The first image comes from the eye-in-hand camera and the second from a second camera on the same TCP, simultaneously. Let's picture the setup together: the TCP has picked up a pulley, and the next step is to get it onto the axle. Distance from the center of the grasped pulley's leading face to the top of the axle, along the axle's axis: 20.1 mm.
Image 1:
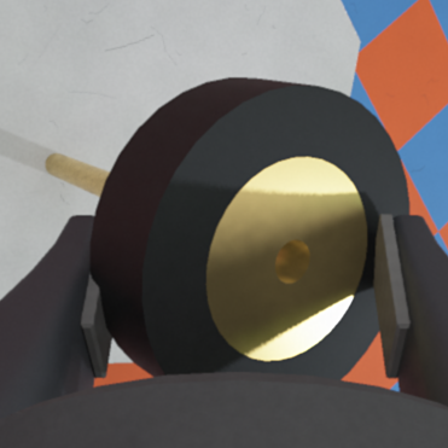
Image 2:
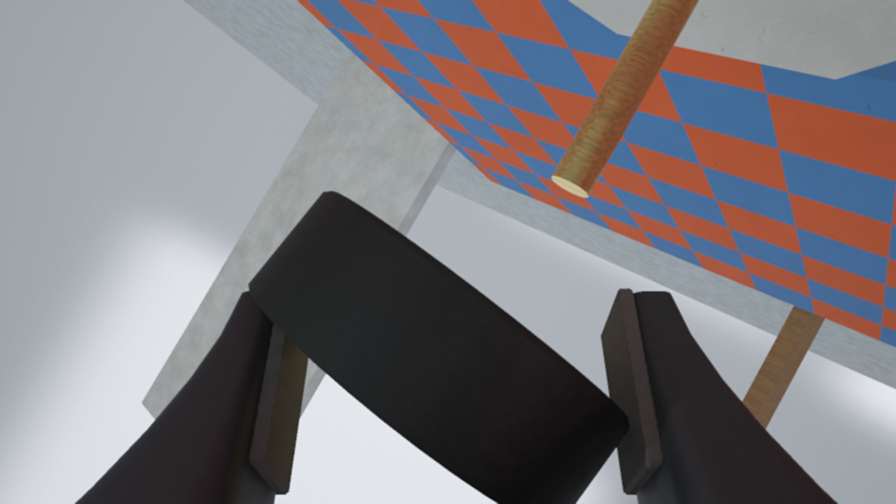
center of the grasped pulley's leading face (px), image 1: [230, 237]
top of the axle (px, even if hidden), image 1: [159, 207]
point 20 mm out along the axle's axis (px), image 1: [211, 228]
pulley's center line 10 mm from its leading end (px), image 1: [271, 253]
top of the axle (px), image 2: [569, 186]
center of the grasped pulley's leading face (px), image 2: [475, 305]
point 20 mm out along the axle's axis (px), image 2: [496, 316]
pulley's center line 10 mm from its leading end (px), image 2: [428, 366]
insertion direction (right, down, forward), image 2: [0.50, -0.87, 0.05]
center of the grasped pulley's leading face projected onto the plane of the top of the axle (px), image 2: [550, 172]
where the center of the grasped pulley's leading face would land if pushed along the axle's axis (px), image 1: [177, 215]

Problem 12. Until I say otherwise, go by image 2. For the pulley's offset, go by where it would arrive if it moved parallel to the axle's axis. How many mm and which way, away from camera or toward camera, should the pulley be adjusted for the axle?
1.9 mm away from the camera.

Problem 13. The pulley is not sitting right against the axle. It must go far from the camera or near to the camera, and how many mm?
Far from the camera, by 1.9 mm.

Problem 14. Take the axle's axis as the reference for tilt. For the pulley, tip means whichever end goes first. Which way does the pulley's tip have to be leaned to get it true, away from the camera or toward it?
Toward

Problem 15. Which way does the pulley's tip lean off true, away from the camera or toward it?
Away

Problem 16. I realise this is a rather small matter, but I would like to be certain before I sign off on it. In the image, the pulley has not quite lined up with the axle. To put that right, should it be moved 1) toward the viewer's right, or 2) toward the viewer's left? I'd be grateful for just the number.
1

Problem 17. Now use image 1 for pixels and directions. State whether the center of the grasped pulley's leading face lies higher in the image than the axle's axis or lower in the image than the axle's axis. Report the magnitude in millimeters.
0.2 mm lower

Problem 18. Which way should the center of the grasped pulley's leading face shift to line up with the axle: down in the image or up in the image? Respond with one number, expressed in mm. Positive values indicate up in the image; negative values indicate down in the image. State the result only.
0.2

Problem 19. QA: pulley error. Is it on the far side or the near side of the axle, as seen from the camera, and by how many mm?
Far side, 3.6 mm

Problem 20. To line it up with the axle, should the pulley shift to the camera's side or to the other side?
the camera's side
